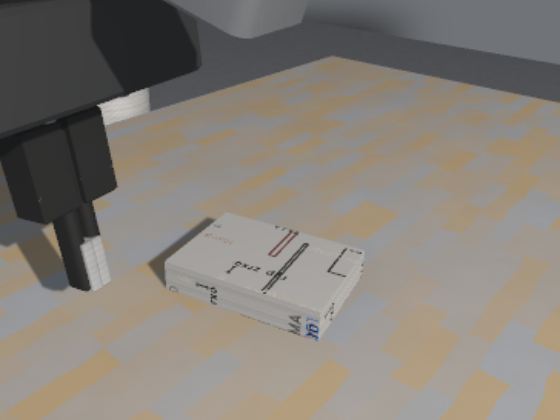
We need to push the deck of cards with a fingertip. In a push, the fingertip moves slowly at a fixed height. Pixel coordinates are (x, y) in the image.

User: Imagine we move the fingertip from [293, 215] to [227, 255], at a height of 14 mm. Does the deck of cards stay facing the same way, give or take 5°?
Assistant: No
